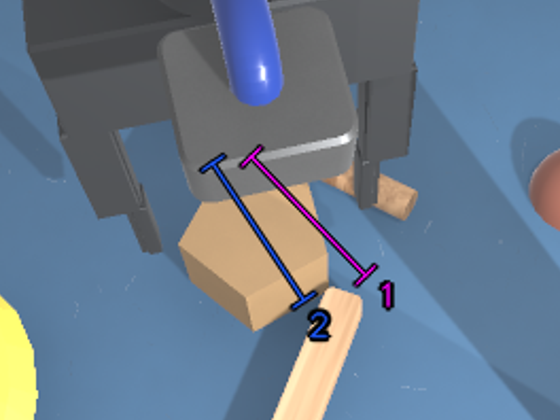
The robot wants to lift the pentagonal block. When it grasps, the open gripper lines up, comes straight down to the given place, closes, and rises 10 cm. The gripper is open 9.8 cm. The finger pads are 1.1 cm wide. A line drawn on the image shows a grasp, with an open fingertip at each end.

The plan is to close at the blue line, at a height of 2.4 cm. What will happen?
It's held firmly, and lifts cleanly.
